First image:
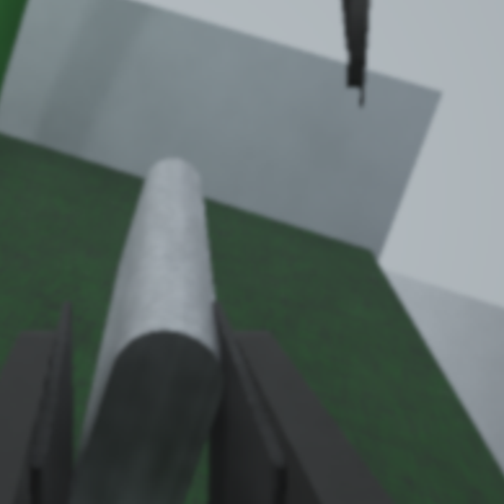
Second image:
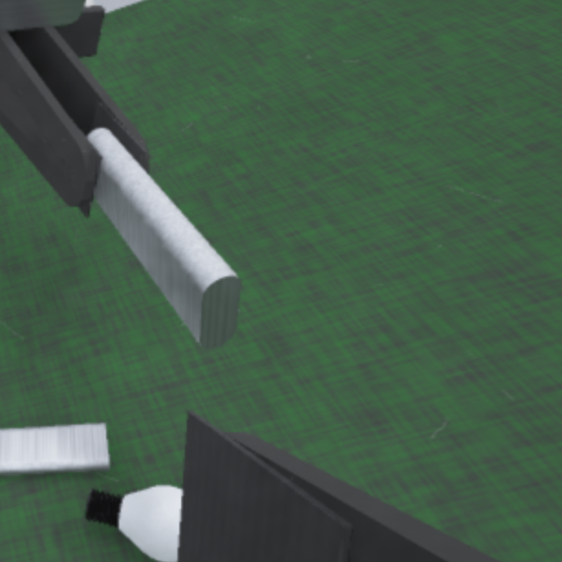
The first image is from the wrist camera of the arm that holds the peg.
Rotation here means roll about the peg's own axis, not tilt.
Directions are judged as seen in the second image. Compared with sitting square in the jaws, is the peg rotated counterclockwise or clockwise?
Counterclockwise

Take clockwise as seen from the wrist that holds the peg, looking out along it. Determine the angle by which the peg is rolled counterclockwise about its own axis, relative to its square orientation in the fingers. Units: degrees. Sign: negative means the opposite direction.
-16

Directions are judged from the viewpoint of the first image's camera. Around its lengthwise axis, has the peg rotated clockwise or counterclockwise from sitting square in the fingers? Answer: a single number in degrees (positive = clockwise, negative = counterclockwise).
16

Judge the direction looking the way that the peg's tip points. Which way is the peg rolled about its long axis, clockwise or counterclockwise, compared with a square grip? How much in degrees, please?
16° clockwise
